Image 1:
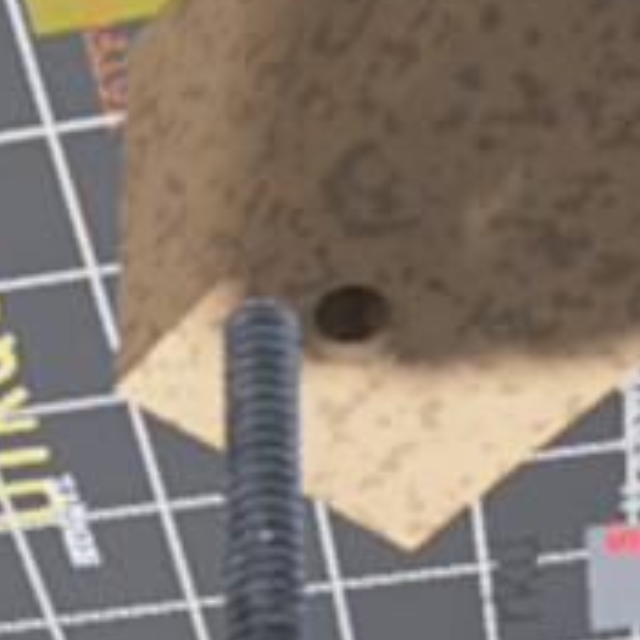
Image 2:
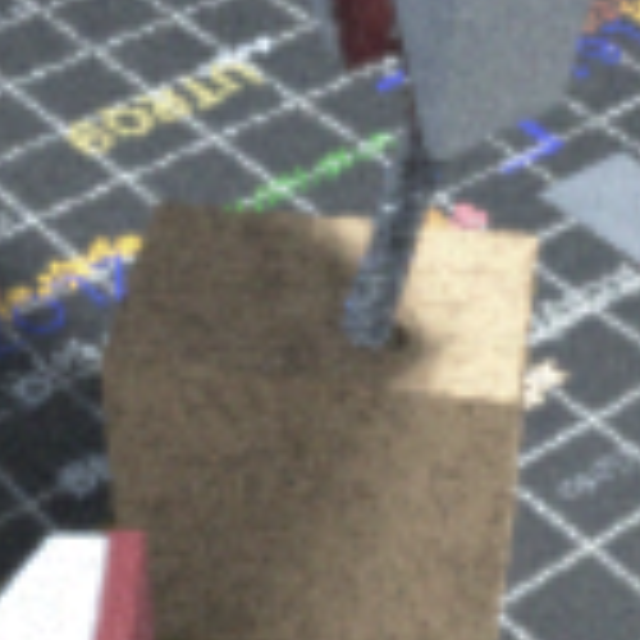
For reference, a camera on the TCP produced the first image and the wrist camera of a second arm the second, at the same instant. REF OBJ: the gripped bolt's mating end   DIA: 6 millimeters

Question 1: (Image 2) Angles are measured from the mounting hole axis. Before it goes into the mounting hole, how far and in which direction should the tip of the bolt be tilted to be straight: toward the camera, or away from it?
8° away from the camera
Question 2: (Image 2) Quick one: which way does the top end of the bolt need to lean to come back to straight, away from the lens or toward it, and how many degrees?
Toward the lens, 8°
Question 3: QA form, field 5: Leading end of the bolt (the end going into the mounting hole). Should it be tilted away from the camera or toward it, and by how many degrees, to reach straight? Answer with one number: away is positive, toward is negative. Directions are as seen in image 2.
8°
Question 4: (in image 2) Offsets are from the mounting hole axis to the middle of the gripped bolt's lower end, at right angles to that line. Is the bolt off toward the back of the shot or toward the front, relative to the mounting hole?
Toward the front
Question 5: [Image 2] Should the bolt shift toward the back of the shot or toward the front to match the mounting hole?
Toward the back
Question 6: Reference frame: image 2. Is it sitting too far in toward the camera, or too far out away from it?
Too far in toward the camera
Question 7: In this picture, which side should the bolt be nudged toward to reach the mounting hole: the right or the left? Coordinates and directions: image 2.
It should be nudged toward the right.
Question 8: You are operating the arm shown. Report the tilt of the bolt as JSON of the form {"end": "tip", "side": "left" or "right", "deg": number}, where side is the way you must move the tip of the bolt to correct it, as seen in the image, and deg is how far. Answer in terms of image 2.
{"end": "tip", "side": "right", "deg": 14}
